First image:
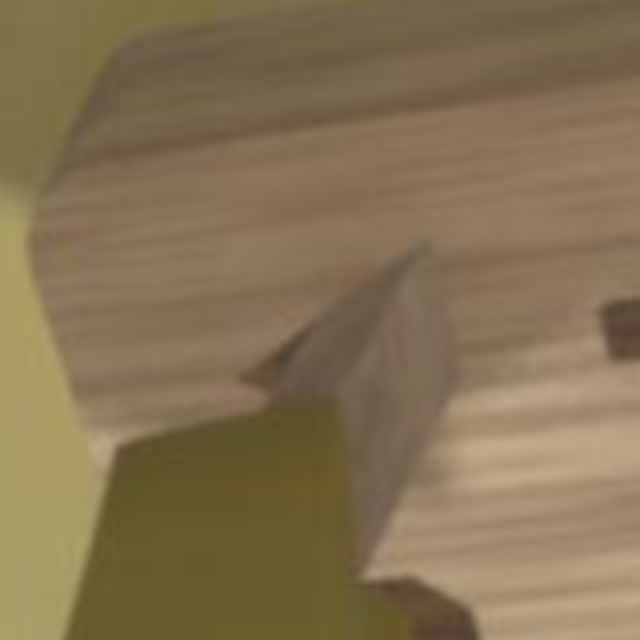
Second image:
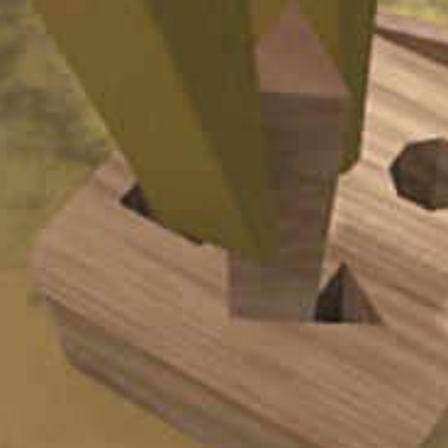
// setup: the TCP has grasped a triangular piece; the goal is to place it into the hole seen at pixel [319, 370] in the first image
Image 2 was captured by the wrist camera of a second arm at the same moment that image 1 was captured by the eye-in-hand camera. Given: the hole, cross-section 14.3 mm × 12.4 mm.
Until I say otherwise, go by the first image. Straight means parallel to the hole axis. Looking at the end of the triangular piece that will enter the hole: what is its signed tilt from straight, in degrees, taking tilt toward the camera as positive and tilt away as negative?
-3°

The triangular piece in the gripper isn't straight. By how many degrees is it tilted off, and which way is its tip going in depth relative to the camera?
3°, tip away from the camera

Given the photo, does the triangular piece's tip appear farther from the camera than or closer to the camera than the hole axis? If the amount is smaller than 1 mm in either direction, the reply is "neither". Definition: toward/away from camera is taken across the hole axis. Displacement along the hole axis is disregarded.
closer

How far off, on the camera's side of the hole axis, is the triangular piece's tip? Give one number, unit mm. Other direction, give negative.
10

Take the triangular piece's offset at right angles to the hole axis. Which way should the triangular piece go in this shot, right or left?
It should go left.

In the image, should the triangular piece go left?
Yes
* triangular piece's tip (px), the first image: (404, 308)
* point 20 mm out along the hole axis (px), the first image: (288, 516)
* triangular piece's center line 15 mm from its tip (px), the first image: (353, 397)
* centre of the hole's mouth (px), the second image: (342, 302)
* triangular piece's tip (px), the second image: (271, 298)
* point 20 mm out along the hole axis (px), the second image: (344, 227)
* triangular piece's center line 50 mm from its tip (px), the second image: (285, 133)
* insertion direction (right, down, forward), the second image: [-0.01, 0.47, 0.88]
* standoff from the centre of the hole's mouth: 2 mm
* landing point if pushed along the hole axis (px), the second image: (272, 304)
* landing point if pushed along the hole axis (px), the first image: (406, 297)
